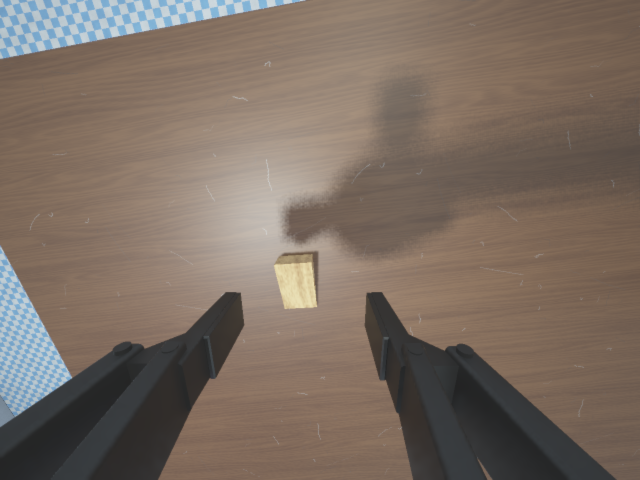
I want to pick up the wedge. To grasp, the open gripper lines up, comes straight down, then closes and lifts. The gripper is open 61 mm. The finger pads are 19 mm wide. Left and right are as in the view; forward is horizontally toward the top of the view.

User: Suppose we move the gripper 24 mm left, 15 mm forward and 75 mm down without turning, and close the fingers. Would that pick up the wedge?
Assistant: No

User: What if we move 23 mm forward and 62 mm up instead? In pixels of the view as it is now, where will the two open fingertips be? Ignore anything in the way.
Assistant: [127, 378] and [426, 381]

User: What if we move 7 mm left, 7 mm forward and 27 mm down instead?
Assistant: [245, 274] and [346, 274]
